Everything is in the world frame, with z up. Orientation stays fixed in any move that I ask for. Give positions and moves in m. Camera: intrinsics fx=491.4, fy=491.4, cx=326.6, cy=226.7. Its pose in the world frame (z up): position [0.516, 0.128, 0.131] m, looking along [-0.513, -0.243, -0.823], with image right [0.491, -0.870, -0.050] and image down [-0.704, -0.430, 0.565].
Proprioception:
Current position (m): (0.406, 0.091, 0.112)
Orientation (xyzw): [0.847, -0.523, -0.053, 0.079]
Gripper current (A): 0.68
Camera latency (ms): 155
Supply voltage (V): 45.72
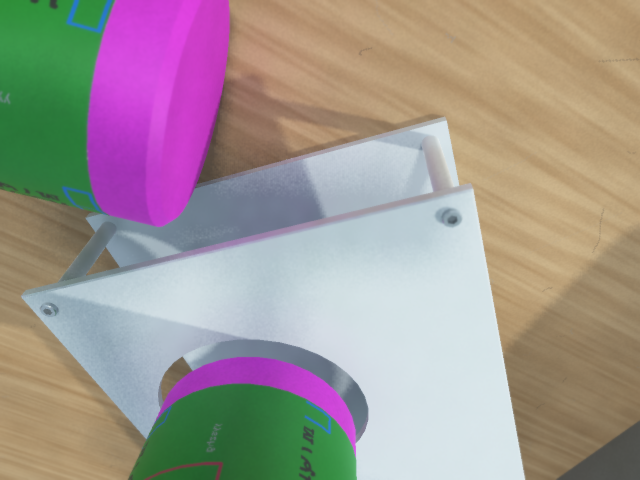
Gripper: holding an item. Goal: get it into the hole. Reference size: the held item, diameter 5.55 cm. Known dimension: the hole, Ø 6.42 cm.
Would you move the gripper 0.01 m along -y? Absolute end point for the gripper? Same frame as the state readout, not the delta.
(0.406, 0.081, 0.112)
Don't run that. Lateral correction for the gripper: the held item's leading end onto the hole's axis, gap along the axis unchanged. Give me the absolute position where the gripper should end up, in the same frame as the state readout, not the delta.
(0.402, 0.089, 0.112)
